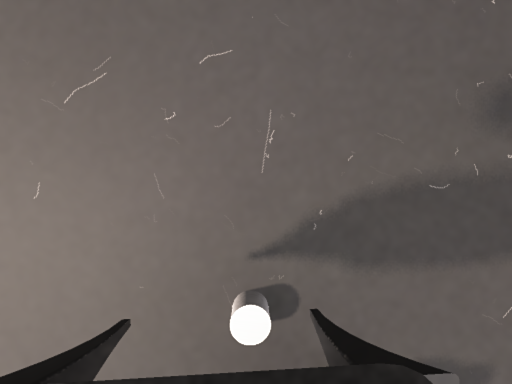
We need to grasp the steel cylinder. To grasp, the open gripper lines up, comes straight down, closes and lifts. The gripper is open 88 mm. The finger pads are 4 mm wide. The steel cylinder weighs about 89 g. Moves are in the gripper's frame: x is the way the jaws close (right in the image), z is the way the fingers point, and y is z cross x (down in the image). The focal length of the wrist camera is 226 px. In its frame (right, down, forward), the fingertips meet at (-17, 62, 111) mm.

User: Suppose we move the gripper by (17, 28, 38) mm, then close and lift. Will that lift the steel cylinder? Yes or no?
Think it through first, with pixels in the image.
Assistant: Open fingertips: (188, 327) and (320, 319)
Their height above the table: 17 mm
Way in: clear.
The fingers overlap it by 3 mm from their tips.
Width at the pads: 26 mm
Once gripped, the pads press on it head-on.
Weight: about 89 g
Center of mass: (250, 315), 1 mm horizontally from the middle of where it's gripped
The pads can hold that.
Answer: Yes

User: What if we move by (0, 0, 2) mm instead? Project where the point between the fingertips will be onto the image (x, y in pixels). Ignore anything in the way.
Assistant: (221, 314)

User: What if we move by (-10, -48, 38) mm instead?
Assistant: (209, 212)

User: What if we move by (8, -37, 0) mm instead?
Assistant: (234, 241)
